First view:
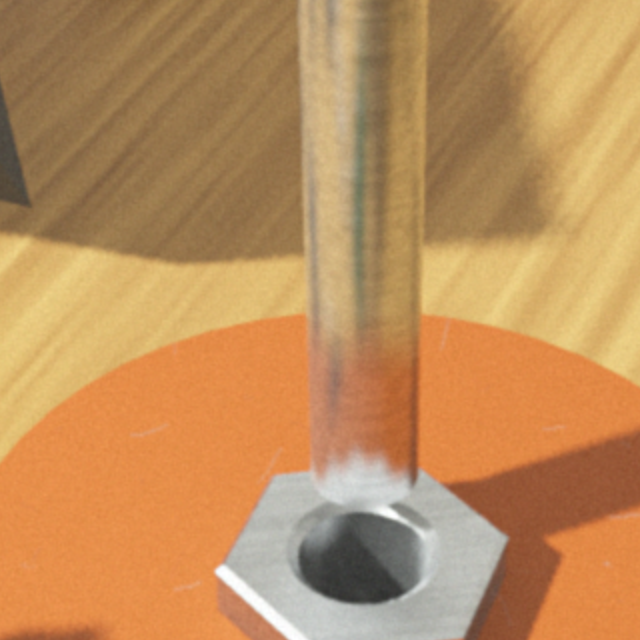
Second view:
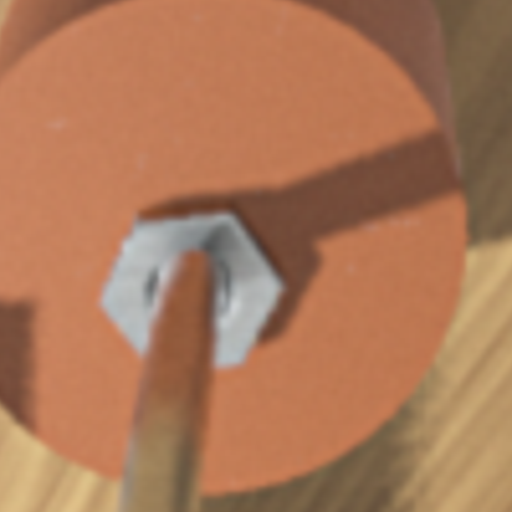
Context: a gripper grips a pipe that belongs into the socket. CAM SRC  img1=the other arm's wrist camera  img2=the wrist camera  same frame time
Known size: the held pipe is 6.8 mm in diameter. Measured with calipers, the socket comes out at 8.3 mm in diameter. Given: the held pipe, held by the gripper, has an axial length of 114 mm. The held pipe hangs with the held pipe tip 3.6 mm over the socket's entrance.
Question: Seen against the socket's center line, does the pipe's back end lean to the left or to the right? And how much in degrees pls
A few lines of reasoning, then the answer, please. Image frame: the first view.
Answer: Tip at [364, 470]
30 mm back along its center line: [362, 58]
If it were straight, that would be at [372, 58]
The difference has a component of 9.9 px to the left
At about 18.73 px/mm, that's 9.9 / 18.73 = 0.5 mm
Its back end leans asin(0.5 / 30) = 1° that way, so its tip points to the right
=> Left, 1 deg

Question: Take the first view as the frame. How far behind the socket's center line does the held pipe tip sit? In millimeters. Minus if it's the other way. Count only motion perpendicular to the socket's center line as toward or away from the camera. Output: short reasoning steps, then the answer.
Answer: The first view: tip at [364, 470], socket at [363, 549]
The second view: tip at [192, 282], socket at [190, 298]
Let g be the gap along the axis, d the offset away from the first view's camera, and s the offset to the right in the first view
s ≈ 0.0 mm
In the first view it looks 4.9 mm out along the axis: 0.71 g + 0.7 d = 4.9
In the second view it looks -1.5 mm out along the axis: 0.43 g - 0.9 d = -1.5
Solving: g = 3.6 mm, d = 3.4 mm
=> +3.4
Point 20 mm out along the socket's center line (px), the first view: [368, 298]
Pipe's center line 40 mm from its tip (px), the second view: [159, 493]
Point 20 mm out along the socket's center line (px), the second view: [179, 393]
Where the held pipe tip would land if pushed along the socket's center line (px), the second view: [193, 266]
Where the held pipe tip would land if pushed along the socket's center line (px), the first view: [364, 512]
